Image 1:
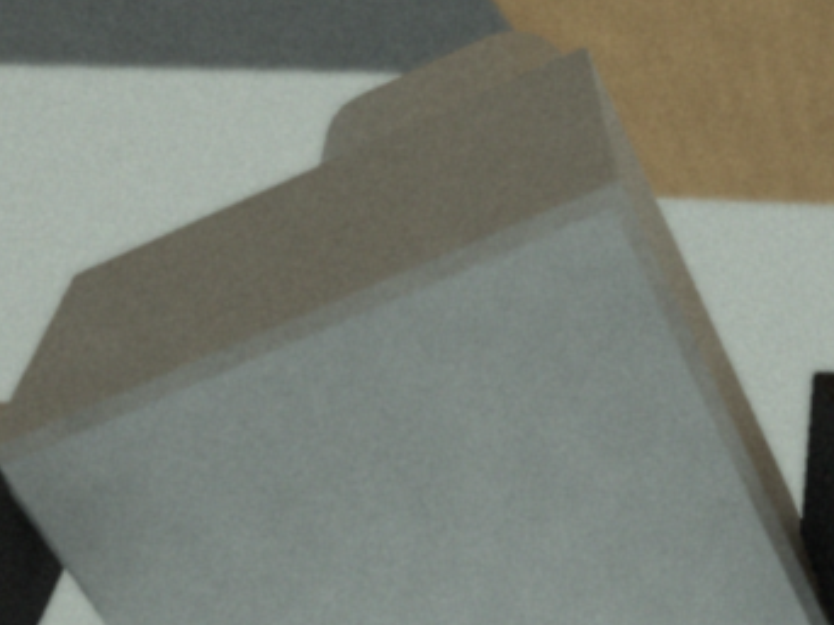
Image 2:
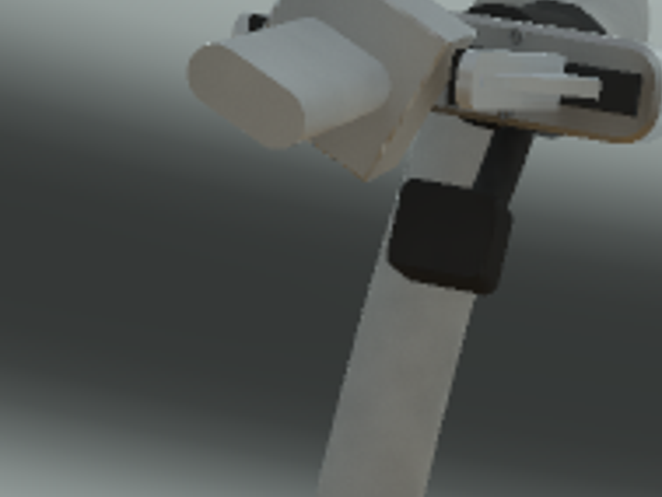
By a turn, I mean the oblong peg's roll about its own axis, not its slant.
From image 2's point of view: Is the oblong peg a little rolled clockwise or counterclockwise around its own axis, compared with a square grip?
clockwise
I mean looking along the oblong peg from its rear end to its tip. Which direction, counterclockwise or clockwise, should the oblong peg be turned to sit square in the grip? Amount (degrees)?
clockwise, 26°
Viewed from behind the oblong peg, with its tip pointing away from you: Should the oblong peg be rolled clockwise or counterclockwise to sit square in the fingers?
clockwise
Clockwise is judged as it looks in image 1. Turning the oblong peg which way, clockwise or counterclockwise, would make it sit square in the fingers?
clockwise
